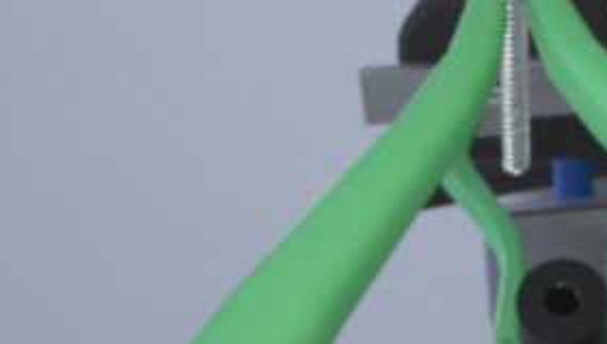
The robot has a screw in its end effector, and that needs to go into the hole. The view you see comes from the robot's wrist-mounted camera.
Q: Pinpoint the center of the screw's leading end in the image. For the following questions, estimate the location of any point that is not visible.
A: (516,164)
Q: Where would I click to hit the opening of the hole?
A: (562,299)
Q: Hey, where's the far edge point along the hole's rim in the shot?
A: (560,285)
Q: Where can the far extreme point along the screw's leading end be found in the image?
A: (515,154)
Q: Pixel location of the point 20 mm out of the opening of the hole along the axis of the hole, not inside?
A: (554,207)
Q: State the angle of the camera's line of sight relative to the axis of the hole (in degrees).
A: 38°
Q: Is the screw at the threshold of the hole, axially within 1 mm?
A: No
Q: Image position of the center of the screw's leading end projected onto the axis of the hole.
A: (550,163)
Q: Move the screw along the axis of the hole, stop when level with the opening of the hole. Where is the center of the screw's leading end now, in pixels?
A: (531,299)
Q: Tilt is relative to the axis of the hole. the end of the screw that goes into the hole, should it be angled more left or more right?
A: right
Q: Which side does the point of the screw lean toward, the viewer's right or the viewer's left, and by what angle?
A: The viewer's left, 4°
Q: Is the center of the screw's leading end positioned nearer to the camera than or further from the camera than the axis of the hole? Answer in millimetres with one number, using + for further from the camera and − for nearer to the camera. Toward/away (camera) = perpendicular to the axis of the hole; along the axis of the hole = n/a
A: +0.4
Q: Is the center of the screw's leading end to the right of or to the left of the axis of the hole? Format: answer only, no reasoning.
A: Left
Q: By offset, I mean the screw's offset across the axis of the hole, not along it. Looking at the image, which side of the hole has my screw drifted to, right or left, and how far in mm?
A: Left, 5.0 mm
